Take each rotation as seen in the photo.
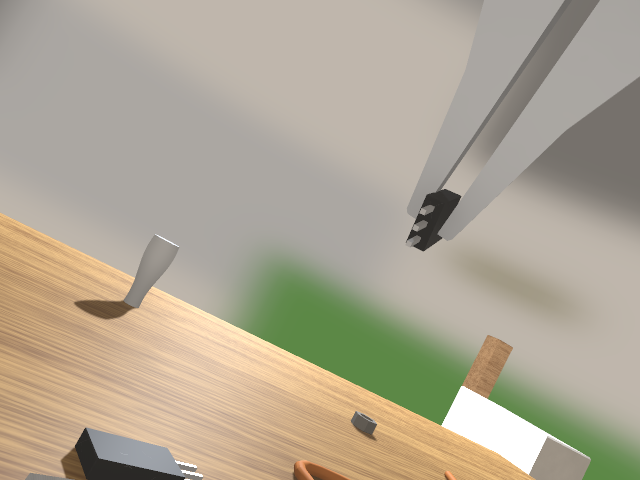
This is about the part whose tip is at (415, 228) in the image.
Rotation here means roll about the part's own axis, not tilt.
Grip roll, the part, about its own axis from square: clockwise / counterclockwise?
counterclockwise
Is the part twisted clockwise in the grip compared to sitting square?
no
